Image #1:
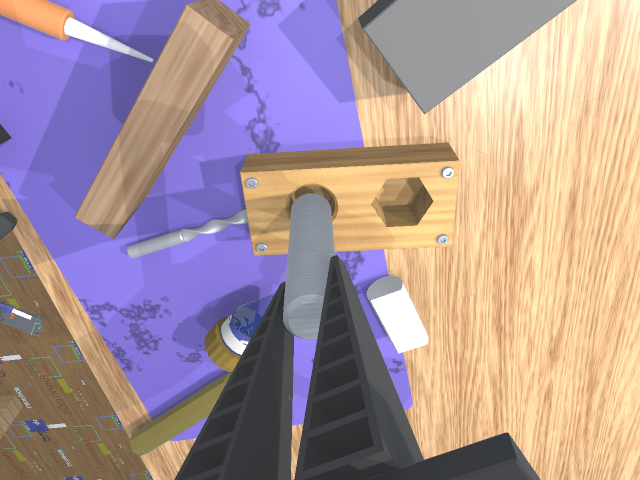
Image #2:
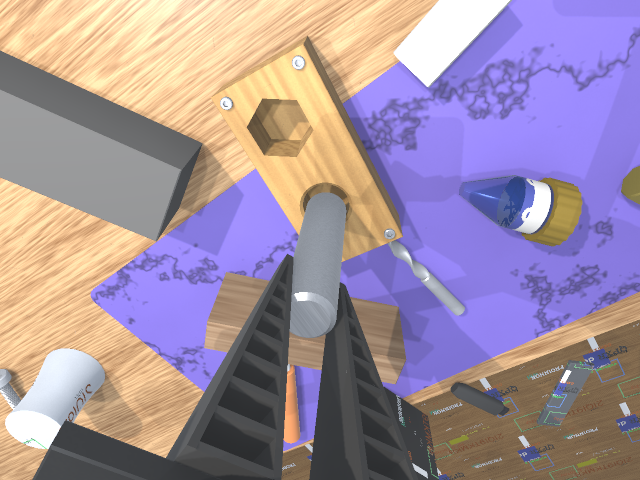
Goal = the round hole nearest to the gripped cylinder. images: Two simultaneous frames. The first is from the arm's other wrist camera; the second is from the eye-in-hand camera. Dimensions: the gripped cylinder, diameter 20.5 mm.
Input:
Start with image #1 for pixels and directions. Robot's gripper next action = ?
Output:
Swing the gripped cylinder's tail end 2° left, pivoting on its leading end. Then push it straight in.
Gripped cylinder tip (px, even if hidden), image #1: [311, 209]
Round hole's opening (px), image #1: [311, 207]
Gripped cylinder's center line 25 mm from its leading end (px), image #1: [311, 233]
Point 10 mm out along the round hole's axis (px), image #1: [311, 216]
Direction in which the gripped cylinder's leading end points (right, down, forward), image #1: [-0.02, -0.50, 0.87]
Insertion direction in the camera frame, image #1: [0.02, -0.52, 0.86]
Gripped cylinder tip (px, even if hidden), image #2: [326, 209]
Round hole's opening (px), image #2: [326, 206]
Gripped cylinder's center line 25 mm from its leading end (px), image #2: [322, 232]
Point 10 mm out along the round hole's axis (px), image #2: [325, 215]
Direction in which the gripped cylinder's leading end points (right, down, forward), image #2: [0.09, -0.49, 0.87]
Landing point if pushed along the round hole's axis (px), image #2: [326, 207]
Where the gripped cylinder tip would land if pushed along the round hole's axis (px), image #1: [311, 207]
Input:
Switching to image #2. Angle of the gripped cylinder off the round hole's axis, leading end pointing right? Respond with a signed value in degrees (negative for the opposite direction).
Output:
2
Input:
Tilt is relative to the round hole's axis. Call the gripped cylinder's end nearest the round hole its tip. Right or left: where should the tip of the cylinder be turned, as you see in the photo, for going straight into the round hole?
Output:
left
